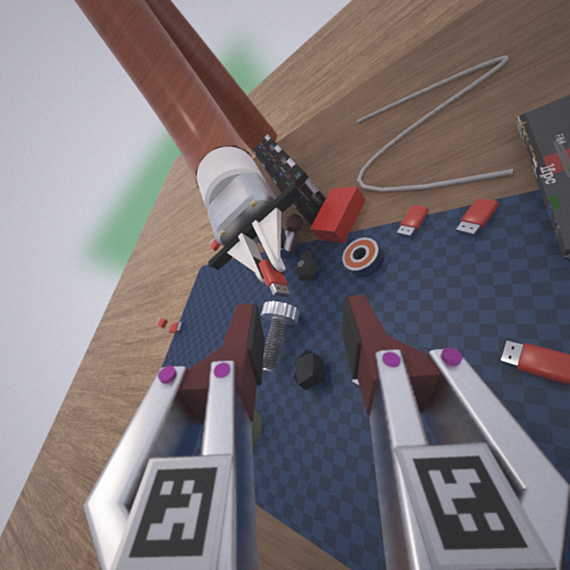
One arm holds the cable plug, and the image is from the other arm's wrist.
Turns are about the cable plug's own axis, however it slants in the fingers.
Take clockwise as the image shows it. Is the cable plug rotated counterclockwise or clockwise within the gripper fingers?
counterclockwise
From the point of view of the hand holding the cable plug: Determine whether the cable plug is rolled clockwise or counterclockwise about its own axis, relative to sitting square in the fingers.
clockwise
